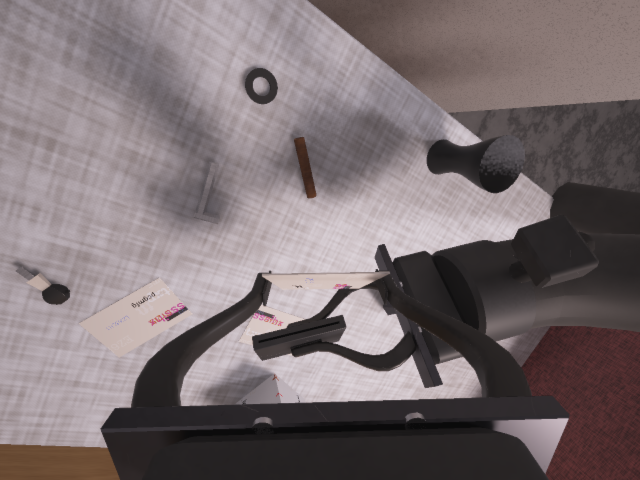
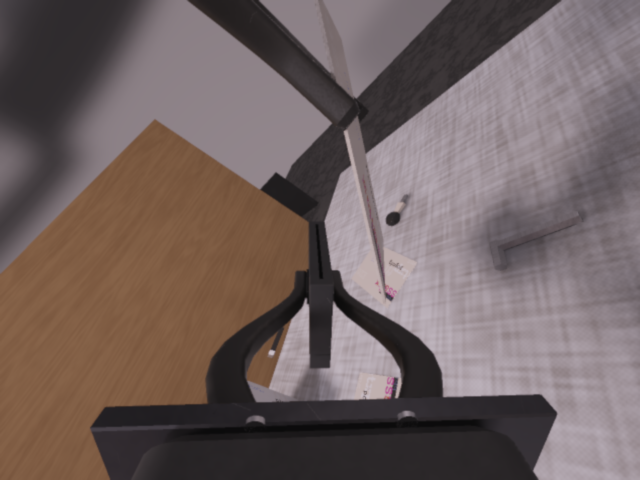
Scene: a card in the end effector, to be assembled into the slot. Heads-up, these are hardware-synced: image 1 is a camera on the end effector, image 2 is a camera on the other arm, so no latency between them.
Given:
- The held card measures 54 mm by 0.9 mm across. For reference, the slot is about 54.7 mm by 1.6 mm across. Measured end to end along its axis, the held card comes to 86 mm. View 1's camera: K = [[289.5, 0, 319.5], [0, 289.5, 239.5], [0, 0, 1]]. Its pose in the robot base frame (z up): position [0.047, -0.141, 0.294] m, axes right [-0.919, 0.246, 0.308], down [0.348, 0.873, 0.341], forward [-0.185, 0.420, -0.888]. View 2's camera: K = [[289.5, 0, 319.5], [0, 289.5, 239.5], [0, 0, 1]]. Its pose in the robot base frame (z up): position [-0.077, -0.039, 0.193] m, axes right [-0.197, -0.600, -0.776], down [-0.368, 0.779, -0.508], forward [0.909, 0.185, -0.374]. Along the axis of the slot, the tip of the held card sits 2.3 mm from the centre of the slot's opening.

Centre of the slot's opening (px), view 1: (300,331)
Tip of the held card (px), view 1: (321,288)
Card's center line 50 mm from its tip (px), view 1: (323,281)
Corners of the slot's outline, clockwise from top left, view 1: (259,340), (338,321), (338,323), (260,342)
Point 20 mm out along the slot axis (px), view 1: (300,324)
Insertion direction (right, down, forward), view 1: [-0.06, 0.51, 0.86]
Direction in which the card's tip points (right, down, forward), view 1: [-0.02, 0.24, 0.97]
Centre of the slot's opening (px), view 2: (318,246)
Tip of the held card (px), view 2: (383,264)
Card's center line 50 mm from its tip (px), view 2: (356,138)
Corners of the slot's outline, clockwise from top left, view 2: (315,224), (318,224), (323,278), (319,278)
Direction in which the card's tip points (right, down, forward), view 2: [0.26, 0.90, 0.34]
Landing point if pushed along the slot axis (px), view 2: (382,269)
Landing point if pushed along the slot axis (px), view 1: (320,289)
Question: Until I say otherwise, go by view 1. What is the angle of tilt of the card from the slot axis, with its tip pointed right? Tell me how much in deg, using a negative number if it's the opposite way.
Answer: 1
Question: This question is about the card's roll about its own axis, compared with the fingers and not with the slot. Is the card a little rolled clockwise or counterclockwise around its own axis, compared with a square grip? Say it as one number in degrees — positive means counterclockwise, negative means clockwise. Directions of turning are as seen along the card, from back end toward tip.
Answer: 0
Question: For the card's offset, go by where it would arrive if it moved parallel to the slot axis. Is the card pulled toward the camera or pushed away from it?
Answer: pushed
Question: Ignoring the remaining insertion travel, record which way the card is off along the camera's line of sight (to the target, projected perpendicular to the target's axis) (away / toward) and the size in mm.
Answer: Away, 30.8 mm
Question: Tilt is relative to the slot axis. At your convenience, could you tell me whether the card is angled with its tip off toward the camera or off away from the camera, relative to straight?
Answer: Away
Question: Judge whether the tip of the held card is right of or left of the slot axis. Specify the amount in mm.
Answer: Right, 11.3 mm
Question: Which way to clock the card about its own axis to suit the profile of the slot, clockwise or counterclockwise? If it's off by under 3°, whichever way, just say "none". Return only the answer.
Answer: Counterclockwise
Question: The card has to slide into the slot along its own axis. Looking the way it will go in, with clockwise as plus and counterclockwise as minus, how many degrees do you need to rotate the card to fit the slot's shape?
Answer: -12°
